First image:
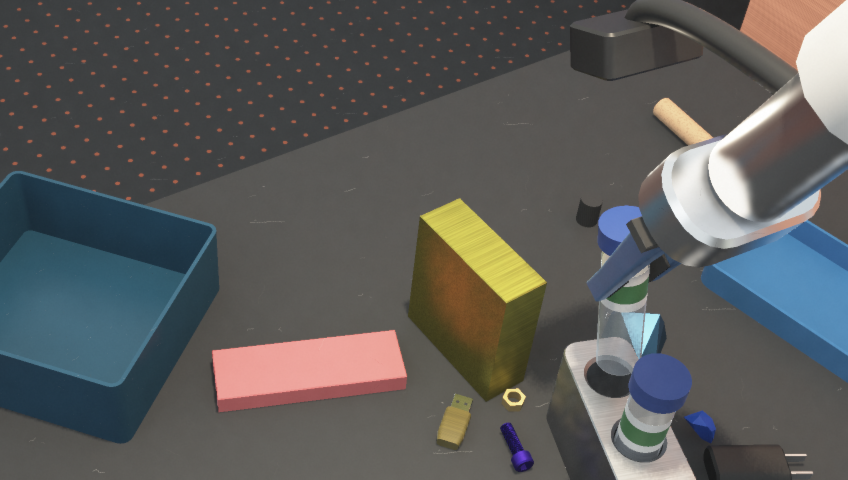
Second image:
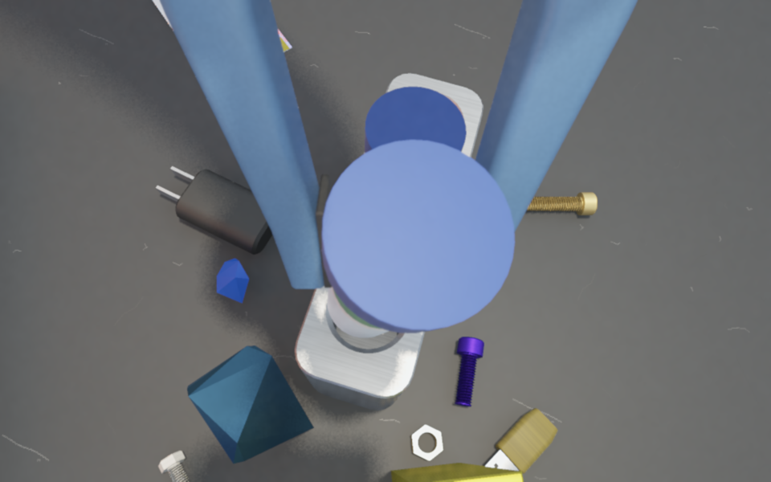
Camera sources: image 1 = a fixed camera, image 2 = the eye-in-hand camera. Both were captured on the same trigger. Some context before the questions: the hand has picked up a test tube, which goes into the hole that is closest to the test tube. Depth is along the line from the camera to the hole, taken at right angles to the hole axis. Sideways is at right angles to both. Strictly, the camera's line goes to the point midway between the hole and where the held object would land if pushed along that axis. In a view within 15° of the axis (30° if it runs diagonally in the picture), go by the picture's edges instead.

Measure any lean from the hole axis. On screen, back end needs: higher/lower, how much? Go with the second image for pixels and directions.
Higher, 9°

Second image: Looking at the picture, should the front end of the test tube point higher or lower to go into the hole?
lower

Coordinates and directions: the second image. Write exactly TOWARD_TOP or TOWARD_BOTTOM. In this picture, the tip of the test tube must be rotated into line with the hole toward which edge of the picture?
TOWARD_BOTTOM

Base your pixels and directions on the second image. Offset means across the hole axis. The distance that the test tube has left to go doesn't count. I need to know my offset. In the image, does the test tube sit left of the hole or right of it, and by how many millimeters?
Left of it, 1.9 mm

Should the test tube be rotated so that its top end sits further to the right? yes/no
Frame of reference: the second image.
no

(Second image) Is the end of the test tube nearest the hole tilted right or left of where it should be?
left

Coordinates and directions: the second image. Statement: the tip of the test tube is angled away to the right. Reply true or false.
false
